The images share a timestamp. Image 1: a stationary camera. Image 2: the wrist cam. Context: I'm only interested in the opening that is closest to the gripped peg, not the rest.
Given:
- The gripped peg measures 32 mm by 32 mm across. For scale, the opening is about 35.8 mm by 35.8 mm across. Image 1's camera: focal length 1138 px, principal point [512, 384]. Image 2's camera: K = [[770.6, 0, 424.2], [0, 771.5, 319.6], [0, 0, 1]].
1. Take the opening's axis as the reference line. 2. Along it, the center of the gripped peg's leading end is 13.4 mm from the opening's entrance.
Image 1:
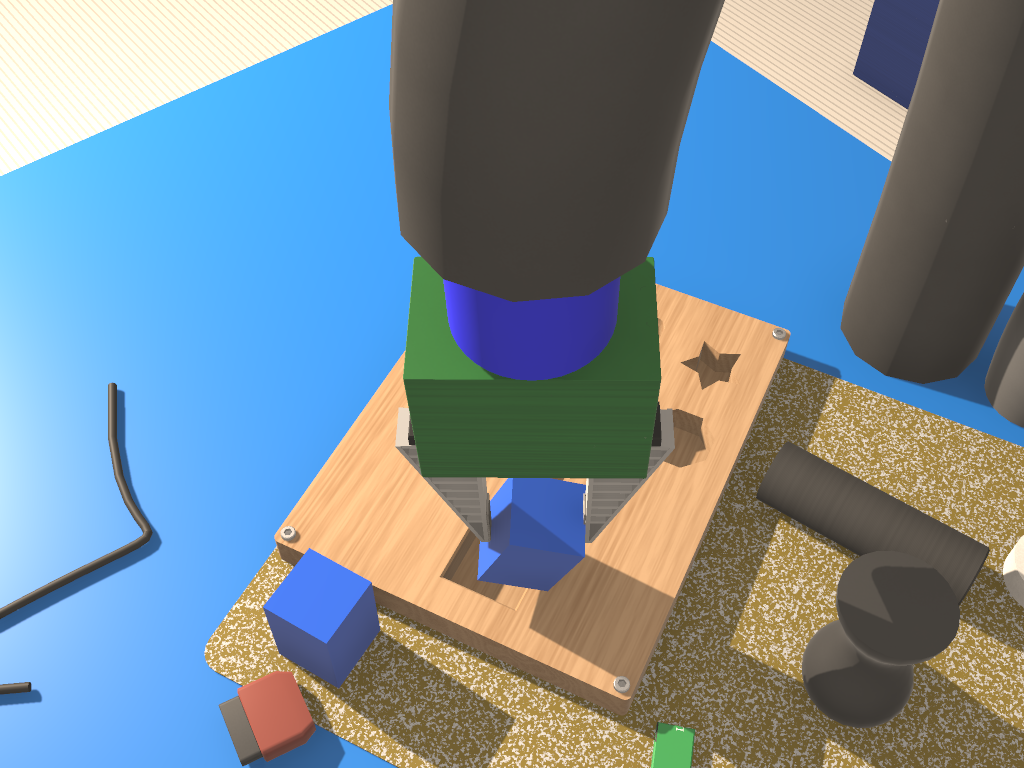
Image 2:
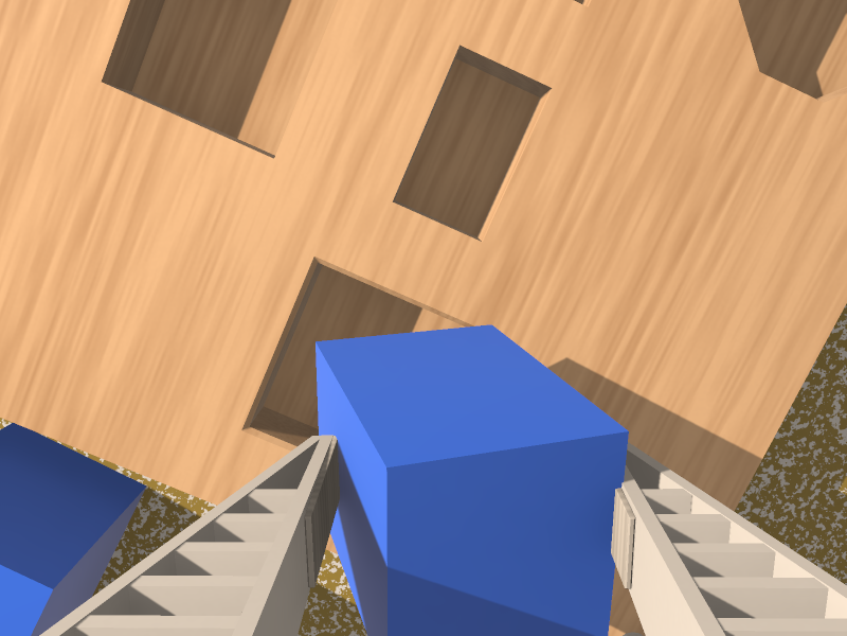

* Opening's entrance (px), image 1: [496, 559]
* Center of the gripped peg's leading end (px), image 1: [514, 551]
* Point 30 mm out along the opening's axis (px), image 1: [496, 525]
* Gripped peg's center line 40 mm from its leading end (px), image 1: [544, 518]
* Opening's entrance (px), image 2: [366, 383]
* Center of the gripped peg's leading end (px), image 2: [406, 416]
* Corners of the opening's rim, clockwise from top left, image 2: [317, 263], [487, 337], [413, 496], [248, 428]
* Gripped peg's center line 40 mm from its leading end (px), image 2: [493, 540]
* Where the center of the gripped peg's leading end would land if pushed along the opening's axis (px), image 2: [407, 396]
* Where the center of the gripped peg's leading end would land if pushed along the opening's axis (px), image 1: [514, 566]

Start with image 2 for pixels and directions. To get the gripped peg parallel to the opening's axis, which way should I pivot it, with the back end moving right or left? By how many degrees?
Left, 19 deg

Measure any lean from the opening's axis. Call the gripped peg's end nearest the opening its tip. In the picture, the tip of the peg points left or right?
left

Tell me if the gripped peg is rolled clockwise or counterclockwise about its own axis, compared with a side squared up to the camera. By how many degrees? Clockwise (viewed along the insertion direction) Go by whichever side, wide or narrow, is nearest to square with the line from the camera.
Clockwise, 32 deg

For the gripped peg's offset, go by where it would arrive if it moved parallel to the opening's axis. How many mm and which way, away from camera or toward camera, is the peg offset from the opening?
1.4 mm away from the camera.

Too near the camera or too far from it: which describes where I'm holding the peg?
Too far from it.

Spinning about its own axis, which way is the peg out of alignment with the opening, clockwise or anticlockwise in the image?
It's out anticlockwise.

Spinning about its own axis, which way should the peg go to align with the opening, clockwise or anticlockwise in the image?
It should go clockwise.

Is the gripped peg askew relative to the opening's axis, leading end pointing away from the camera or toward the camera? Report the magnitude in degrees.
Toward, 5 deg

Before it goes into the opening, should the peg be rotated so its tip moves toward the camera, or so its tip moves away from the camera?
It should be rotated so its tip moves away from the camera.
